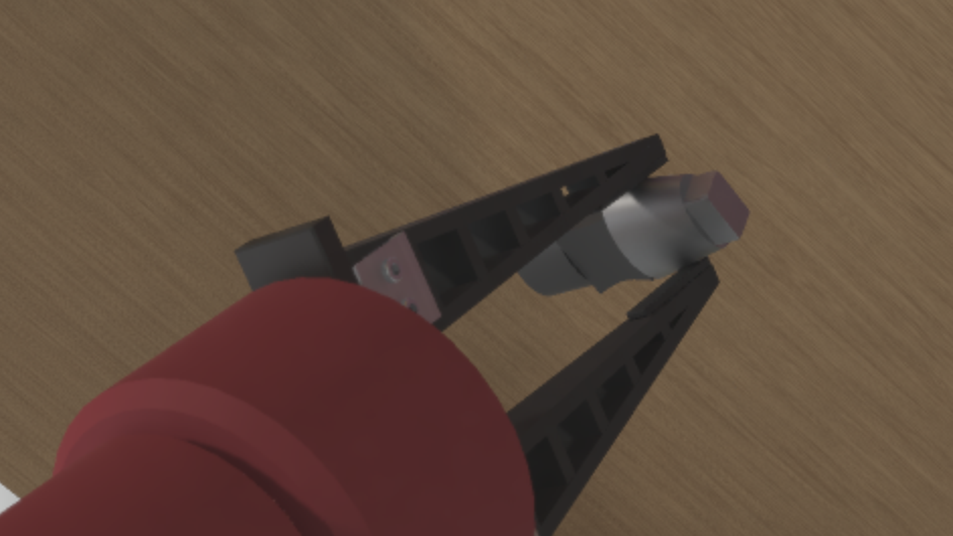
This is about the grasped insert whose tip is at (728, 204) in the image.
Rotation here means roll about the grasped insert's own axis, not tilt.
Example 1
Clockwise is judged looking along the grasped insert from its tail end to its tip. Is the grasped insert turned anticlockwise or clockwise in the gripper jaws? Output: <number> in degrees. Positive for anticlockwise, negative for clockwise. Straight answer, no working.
-25
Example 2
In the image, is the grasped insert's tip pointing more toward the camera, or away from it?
Toward
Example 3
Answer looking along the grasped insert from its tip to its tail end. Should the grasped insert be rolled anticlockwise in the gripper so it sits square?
No
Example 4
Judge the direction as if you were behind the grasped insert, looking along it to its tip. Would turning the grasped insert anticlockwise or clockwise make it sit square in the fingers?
Anticlockwise
